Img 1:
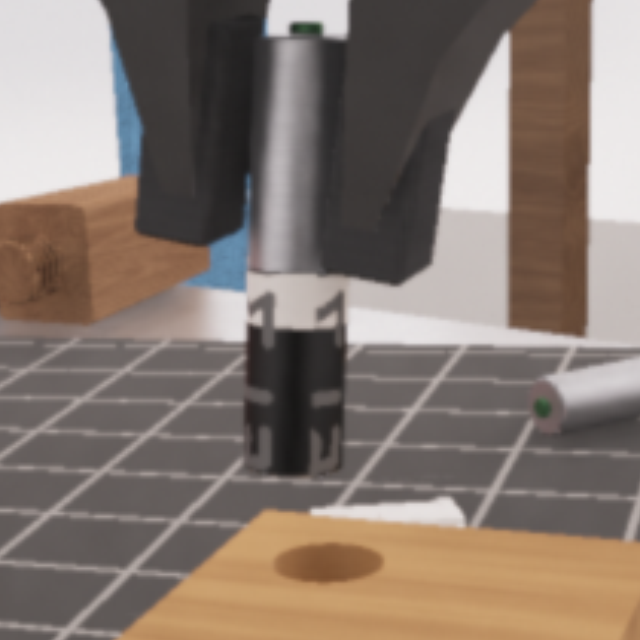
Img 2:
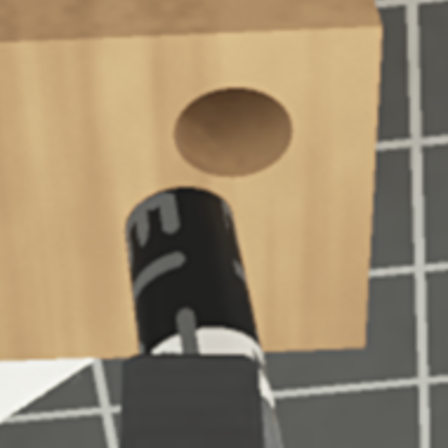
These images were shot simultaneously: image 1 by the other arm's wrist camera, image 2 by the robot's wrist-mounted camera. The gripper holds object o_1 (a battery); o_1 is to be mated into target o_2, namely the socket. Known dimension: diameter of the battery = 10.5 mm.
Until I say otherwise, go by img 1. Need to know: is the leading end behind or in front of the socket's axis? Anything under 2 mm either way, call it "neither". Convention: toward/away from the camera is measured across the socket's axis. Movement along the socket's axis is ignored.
In front

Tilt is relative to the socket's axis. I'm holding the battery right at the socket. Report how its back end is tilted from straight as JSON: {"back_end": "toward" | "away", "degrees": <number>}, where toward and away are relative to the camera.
{"back_end": "away", "degrees": 4}

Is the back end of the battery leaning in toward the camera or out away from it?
away

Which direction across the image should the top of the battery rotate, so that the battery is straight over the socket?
Left

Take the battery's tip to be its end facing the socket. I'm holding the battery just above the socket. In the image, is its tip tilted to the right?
No
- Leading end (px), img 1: (292, 467)
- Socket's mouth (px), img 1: (327, 562)
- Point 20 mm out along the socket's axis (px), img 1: (321, 387)
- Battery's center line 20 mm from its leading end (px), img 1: (298, 278)
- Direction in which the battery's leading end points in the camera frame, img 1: [0.00, 0.96, 0.26]
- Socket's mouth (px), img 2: (233, 133)
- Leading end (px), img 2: (178, 222)
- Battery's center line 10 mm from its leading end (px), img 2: (193, 312)
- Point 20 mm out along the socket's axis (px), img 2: (250, 291)
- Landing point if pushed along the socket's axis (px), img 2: (173, 125)
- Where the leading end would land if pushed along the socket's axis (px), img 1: (296, 580)
